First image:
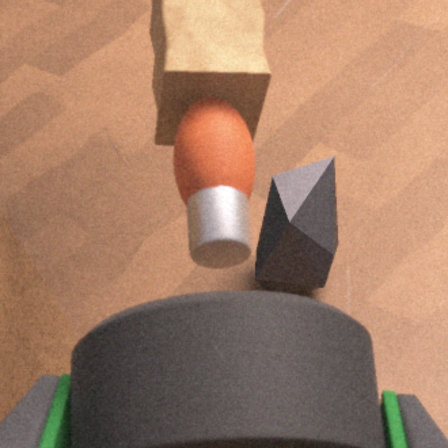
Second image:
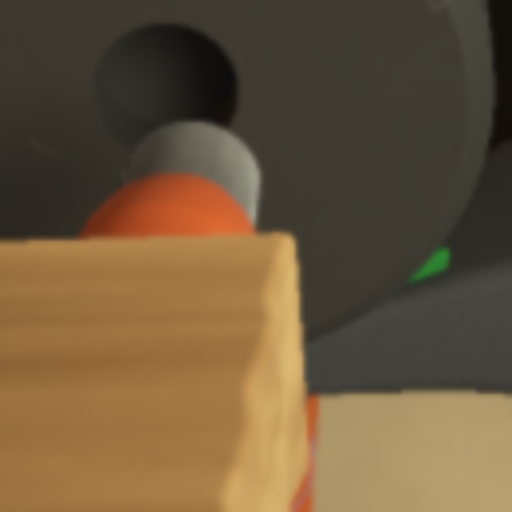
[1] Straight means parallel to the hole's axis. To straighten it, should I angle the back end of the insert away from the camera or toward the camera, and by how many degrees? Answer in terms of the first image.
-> Toward the camera, 4 degrees

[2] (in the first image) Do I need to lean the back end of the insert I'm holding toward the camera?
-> Yes.

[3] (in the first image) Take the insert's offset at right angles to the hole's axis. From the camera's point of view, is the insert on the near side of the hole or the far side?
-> The near side.

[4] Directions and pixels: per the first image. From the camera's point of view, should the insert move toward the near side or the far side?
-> Toward the far side.
